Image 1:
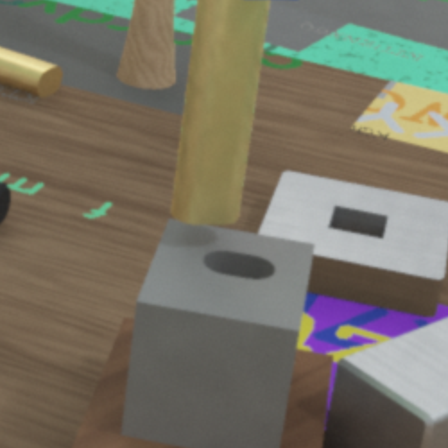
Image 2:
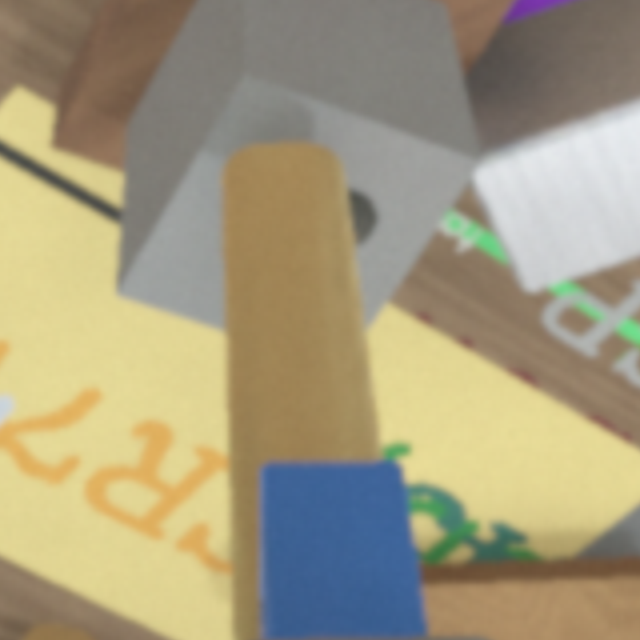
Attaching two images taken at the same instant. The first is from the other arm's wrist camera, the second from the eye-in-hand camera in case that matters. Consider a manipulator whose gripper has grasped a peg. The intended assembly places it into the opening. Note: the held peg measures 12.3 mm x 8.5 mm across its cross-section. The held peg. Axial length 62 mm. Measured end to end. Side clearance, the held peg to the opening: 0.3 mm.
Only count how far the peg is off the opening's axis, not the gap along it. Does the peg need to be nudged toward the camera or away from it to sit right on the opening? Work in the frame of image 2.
Away from it

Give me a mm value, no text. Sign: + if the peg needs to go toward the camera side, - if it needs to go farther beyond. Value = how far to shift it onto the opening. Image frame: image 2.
-10

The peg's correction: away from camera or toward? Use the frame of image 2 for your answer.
Away from the camera.

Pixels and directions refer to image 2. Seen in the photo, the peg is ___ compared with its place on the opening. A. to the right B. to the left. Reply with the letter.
B

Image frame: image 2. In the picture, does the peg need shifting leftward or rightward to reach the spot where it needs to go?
It needs shifting rightward.

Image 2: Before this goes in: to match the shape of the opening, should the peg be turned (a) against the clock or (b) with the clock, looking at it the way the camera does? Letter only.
b

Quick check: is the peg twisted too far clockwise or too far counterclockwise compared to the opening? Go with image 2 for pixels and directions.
counterclockwise
